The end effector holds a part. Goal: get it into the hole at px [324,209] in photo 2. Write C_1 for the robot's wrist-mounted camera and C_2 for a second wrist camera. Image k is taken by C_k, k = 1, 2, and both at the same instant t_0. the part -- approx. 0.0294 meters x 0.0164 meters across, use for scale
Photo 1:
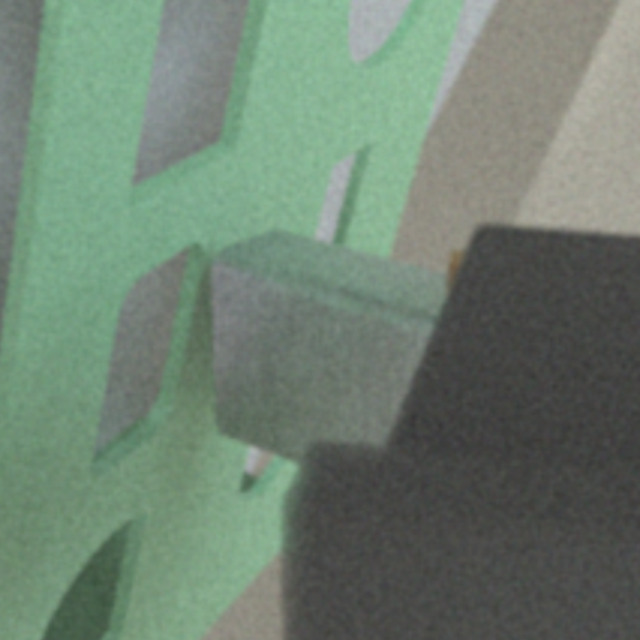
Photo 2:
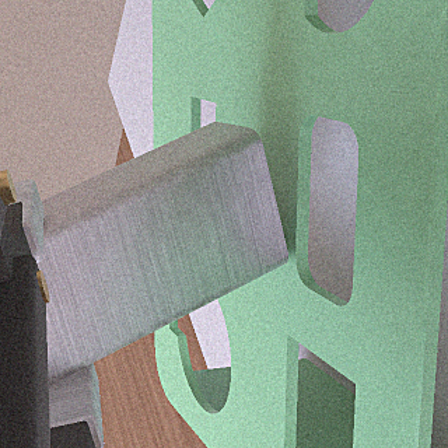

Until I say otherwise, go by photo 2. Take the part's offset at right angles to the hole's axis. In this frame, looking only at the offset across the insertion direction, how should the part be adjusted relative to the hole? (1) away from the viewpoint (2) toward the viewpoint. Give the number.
2
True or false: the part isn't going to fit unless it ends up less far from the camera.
True
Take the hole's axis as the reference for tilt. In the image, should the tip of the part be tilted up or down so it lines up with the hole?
down
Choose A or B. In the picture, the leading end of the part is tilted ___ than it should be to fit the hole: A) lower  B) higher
B
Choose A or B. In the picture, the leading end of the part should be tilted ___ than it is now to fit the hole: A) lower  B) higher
A
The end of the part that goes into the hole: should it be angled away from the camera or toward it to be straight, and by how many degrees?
Toward the camera, 8°
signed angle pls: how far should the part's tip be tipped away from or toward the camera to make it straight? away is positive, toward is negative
-8°
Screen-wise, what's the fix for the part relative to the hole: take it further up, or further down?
Take it further down on the screen.
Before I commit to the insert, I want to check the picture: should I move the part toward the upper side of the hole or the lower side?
Move it toward the lower side in the picture.
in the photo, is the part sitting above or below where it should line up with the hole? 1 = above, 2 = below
1
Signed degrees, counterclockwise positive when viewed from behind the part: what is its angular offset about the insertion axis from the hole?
-2
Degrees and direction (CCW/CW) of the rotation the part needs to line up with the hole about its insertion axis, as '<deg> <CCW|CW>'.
2 CCW
